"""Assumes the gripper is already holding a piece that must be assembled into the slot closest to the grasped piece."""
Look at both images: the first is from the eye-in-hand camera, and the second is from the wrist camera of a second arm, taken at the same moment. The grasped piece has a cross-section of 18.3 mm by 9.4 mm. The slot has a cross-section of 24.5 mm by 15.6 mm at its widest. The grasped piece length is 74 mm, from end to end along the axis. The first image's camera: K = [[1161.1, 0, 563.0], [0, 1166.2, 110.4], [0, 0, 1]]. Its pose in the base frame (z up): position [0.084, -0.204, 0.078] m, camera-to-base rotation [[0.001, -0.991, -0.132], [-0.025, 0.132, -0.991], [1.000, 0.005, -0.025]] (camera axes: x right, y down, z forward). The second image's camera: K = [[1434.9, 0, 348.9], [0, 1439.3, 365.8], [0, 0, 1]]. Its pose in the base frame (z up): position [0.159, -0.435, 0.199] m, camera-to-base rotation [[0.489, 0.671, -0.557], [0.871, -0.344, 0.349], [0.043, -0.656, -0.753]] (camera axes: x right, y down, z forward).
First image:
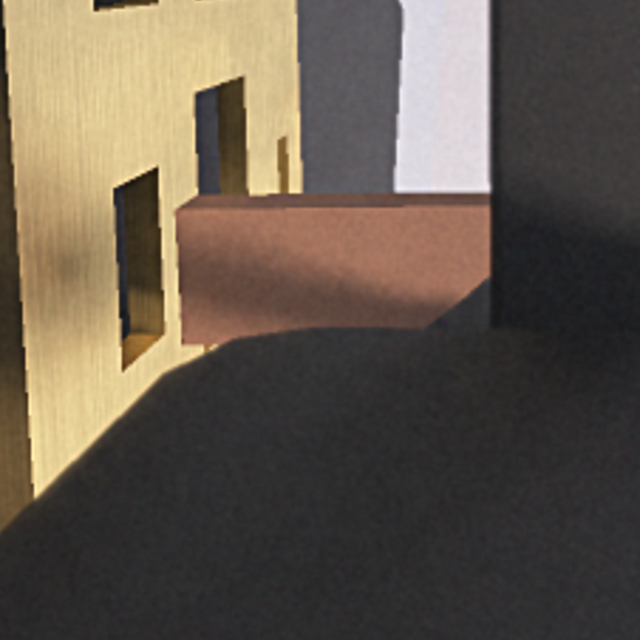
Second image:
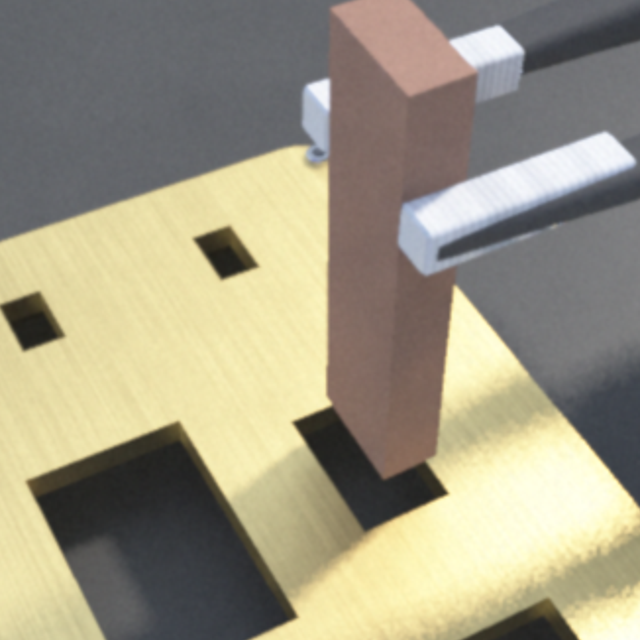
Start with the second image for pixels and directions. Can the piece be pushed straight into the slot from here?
Yes. It's lined up and straight, so guide it straight in.

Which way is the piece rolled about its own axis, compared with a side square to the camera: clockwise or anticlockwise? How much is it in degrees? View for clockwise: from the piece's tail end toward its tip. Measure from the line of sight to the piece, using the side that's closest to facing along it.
33 degrees anticlockwise
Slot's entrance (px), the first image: (140, 265)
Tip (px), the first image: (189, 268)
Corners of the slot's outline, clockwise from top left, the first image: (113, 188), (157, 166), (165, 334), (122, 372)
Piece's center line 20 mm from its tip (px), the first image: (337, 267)
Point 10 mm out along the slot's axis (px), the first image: (213, 266)
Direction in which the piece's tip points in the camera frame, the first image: [-1.00, 0.01, -0.01]
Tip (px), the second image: (380, 425)
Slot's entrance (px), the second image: (369, 457)
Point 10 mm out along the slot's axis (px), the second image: (372, 417)
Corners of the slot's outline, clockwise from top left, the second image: (290, 421), (373, 388), (450, 494), (364, 532)
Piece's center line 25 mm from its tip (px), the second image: (386, 320)
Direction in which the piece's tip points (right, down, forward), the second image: [-0.02, 0.64, 0.77]
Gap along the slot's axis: 7 mm
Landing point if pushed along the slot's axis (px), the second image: (377, 453)
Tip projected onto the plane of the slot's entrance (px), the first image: (136, 268)

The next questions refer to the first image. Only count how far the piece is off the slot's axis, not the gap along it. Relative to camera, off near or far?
Near

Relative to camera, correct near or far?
Far
